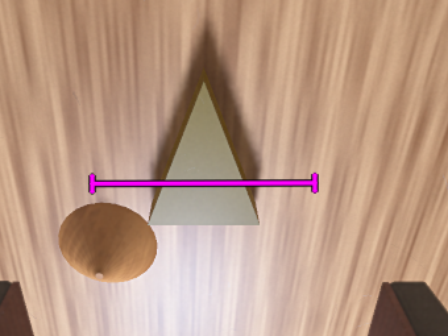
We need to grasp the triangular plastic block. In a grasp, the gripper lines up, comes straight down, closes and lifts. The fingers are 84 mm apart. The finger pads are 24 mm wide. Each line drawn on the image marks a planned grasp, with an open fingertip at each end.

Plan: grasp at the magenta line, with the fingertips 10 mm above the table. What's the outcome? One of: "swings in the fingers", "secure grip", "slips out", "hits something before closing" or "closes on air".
secure grip
